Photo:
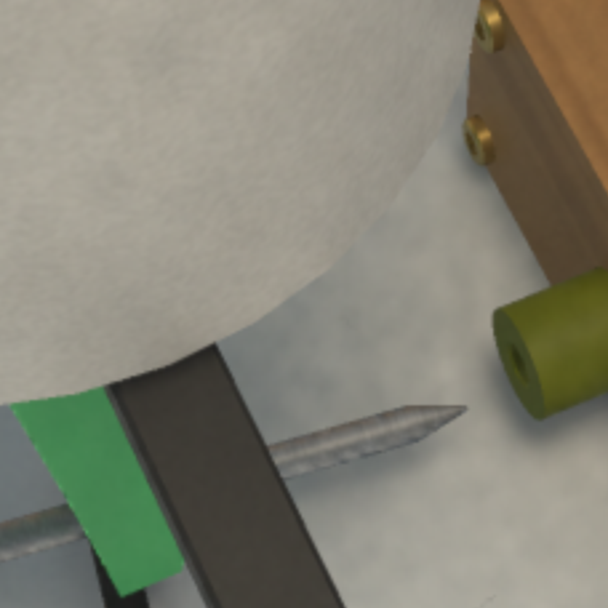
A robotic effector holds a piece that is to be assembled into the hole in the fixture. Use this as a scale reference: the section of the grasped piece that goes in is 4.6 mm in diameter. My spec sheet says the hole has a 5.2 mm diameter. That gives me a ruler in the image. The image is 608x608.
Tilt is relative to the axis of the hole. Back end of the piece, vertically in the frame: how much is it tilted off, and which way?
6°, up

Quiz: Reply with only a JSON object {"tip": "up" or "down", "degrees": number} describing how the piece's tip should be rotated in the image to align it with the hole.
{"tip": "up", "degrees": 6}

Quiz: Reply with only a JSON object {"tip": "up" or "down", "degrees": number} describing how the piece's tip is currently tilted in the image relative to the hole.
{"tip": "down", "degrees": 6}

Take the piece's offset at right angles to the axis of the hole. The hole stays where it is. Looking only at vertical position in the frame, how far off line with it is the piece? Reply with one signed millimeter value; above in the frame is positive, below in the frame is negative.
-2 mm

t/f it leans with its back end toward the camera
false

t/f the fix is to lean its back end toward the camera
true
